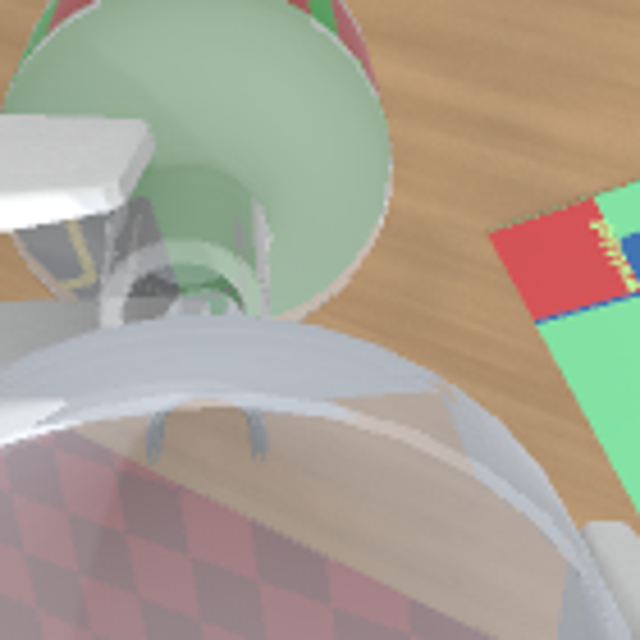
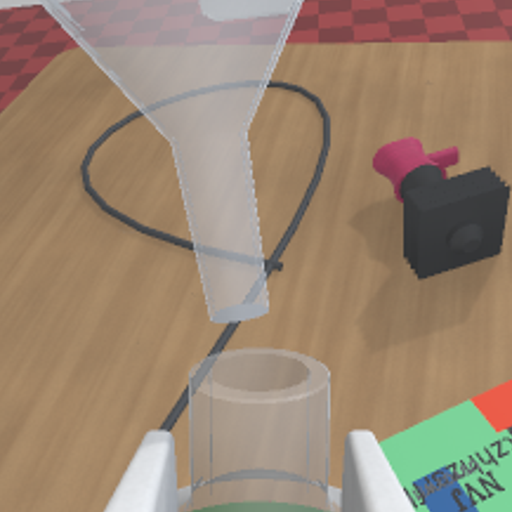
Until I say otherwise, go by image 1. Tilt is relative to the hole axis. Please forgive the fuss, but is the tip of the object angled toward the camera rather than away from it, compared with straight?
No
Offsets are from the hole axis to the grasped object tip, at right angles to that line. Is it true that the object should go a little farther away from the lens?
Yes
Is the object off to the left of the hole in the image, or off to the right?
It's off to the right.
